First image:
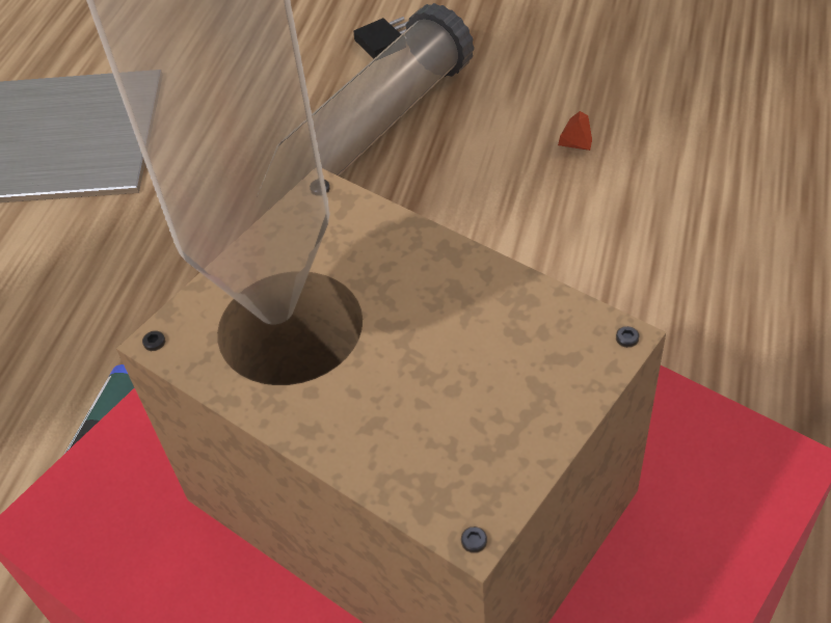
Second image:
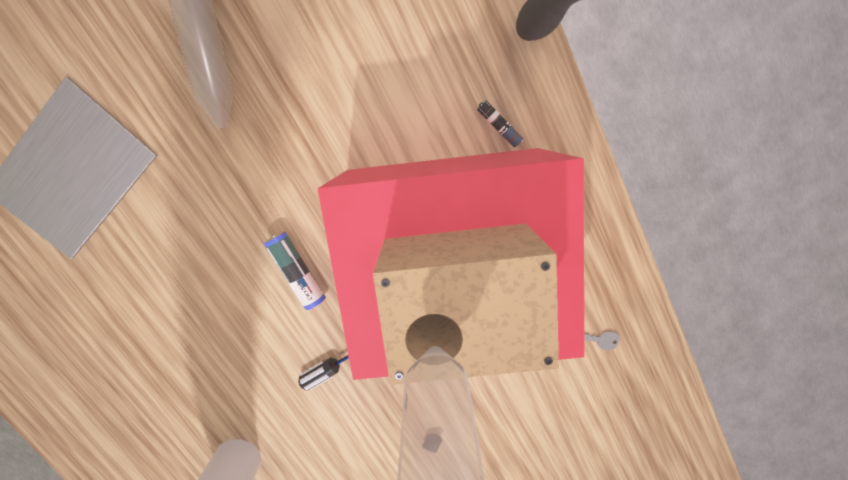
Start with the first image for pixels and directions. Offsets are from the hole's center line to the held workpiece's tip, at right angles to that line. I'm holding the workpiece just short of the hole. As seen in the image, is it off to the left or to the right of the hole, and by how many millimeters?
To the left, 1.9 mm
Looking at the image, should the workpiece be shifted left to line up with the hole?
No
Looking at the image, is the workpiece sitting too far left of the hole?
Yes
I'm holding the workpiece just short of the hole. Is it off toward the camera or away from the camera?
It's off toward the camera.
